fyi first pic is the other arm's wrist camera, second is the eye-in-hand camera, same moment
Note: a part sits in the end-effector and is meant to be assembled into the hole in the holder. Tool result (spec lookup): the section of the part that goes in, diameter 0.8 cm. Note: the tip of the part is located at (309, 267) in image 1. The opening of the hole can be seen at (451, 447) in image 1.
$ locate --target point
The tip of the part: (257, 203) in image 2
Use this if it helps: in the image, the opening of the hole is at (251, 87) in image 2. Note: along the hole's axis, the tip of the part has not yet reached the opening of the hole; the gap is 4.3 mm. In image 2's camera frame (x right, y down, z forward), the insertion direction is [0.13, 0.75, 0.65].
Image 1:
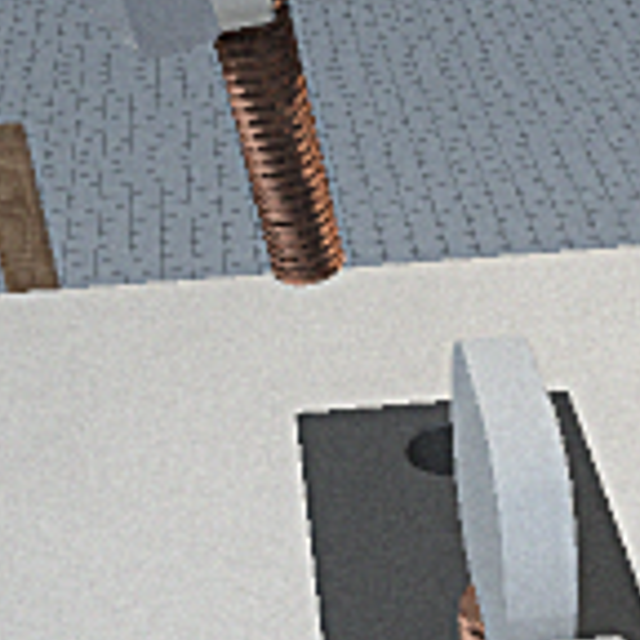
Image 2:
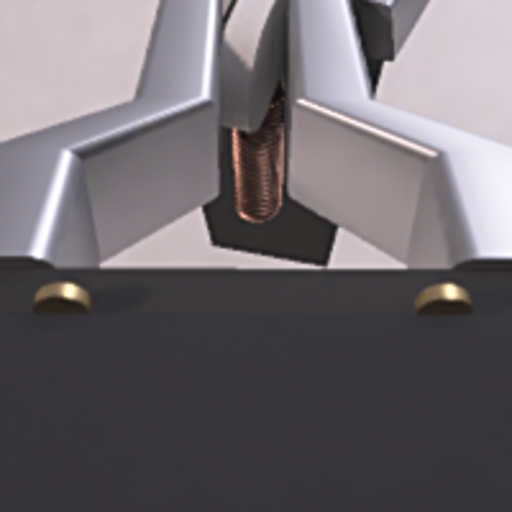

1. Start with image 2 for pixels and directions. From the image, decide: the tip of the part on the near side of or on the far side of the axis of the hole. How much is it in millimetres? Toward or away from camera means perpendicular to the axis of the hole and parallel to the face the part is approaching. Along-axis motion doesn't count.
Near side, 32 mm
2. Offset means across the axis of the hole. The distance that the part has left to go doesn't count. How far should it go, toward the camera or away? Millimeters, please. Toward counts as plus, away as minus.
-32 mm
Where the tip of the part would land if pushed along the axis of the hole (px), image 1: (313, 305)
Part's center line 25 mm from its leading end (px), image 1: (250, 19)
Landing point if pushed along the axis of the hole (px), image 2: (260, 219)
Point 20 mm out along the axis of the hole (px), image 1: (444, 242)
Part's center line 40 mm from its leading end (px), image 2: (259, 21)
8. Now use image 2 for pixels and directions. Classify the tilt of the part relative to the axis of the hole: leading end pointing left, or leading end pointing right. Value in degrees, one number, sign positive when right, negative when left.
-7
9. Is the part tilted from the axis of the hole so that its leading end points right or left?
Left
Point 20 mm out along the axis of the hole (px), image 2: (237, 11)
